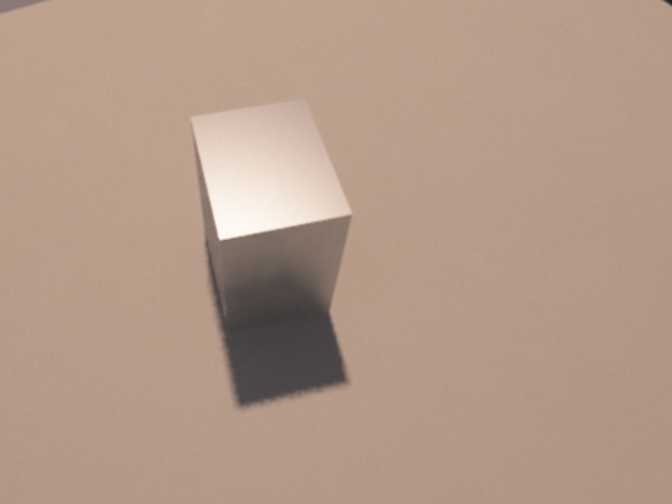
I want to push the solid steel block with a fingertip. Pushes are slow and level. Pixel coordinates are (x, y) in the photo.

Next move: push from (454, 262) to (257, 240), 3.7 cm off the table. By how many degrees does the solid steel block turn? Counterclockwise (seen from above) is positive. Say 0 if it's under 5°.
-43
